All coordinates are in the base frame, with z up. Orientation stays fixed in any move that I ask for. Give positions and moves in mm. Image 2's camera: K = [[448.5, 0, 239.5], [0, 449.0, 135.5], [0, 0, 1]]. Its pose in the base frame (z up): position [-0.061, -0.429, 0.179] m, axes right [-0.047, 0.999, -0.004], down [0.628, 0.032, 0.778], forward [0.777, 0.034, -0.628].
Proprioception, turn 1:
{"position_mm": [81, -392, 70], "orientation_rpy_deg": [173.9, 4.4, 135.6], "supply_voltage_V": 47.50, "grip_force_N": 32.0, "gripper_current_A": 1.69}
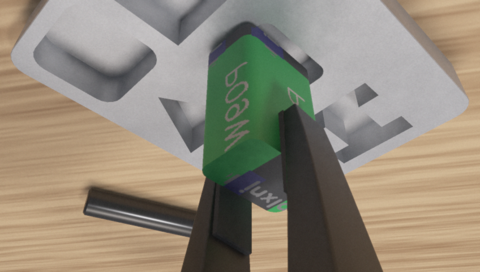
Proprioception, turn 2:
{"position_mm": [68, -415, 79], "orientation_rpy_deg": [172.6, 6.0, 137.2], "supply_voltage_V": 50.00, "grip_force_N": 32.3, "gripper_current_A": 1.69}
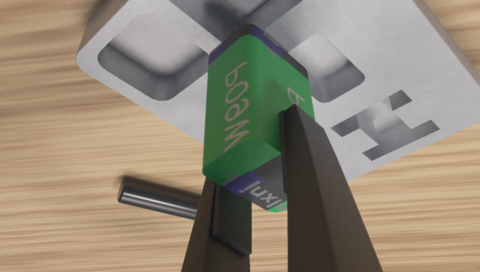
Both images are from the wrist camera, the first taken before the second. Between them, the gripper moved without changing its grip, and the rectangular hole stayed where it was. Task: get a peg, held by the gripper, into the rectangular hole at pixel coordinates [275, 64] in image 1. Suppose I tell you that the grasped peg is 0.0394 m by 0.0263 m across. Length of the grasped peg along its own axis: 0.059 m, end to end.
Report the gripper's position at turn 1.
[81, -392, 70]

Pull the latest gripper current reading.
1.69 A
